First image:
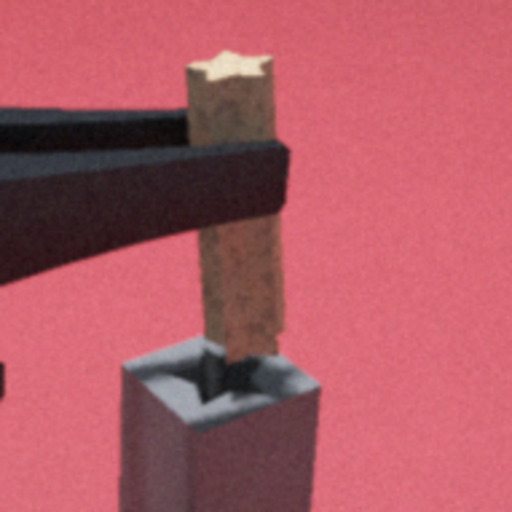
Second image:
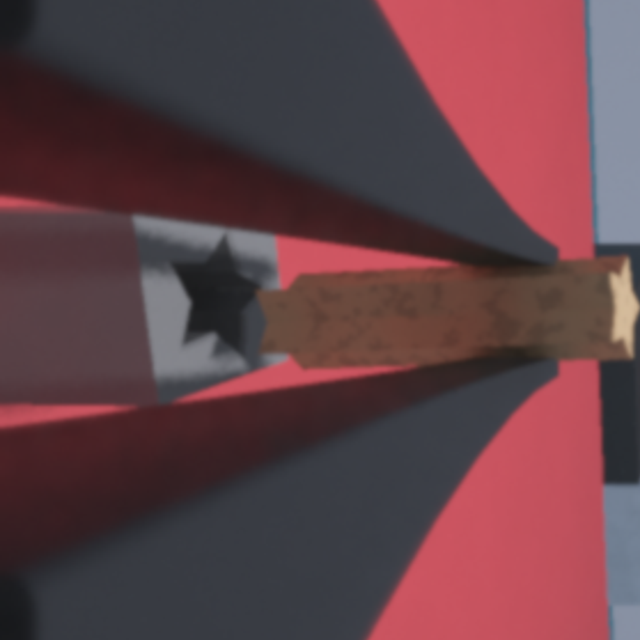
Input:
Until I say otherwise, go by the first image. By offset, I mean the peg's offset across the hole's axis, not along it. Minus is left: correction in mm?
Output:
-5.7 mm

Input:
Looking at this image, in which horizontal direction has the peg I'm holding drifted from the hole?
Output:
To the right.

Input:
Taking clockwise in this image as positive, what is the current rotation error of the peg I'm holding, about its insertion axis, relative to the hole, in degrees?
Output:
+9.8°

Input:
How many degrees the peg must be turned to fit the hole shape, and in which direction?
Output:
9.8° counterclockwise

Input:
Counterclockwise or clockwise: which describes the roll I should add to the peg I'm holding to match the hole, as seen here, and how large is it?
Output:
Counterclockwise, 9.8°.

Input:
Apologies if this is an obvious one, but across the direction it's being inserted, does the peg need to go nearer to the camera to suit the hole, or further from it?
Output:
further

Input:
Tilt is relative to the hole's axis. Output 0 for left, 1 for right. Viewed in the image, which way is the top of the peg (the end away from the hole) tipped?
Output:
0

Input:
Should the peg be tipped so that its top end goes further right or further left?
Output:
right
